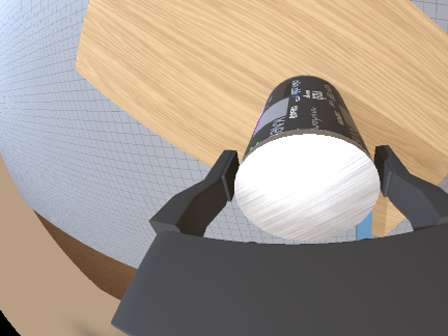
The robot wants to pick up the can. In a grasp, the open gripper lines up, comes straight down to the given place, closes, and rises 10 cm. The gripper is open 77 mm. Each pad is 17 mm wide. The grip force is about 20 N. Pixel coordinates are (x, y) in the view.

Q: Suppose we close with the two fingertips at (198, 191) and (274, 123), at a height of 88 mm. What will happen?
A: A finger hits the can on the way in.
